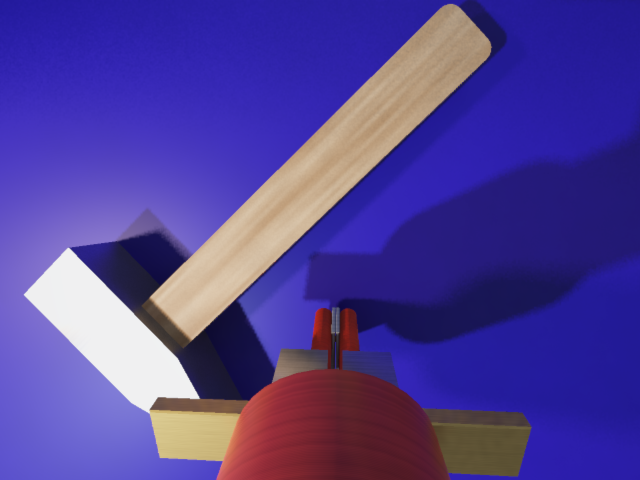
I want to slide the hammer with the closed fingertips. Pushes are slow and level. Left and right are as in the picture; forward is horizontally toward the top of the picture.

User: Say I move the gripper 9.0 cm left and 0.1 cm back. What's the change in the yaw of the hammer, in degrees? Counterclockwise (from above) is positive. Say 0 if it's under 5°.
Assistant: 0
